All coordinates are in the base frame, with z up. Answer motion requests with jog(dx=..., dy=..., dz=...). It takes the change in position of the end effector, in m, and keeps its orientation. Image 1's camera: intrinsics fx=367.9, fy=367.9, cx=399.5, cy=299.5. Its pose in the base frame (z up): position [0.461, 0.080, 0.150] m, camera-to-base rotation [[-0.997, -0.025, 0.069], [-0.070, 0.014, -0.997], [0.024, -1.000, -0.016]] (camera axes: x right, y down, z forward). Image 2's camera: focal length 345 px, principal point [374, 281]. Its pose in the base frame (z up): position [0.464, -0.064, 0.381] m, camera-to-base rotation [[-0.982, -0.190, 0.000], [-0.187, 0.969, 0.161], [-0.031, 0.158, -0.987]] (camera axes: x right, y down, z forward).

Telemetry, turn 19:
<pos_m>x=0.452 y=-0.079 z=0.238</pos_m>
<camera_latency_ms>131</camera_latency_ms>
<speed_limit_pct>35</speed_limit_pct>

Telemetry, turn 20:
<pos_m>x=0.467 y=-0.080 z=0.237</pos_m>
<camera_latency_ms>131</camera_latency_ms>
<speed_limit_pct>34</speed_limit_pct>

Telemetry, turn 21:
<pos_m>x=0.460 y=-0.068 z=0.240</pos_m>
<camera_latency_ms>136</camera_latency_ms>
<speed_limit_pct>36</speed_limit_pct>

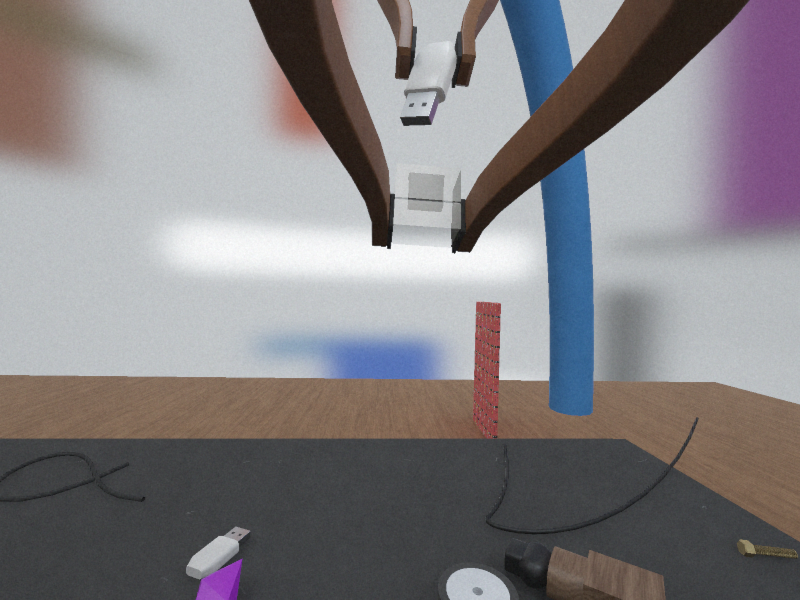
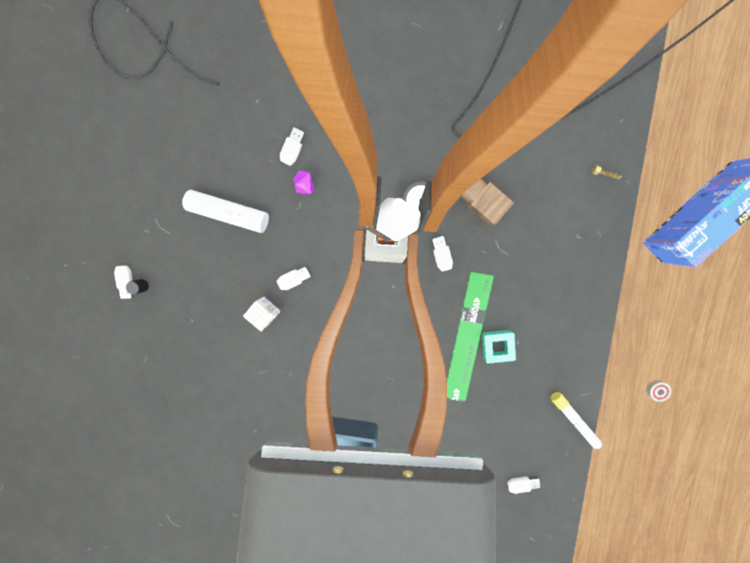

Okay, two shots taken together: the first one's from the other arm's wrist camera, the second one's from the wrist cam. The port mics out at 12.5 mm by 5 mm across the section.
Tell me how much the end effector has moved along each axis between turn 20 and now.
x=-0.007 y=0.012 z=0.003
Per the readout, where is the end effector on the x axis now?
0.460 m
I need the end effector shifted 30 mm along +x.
jog(dx=0.030, dy=0.000, dz=0.000)
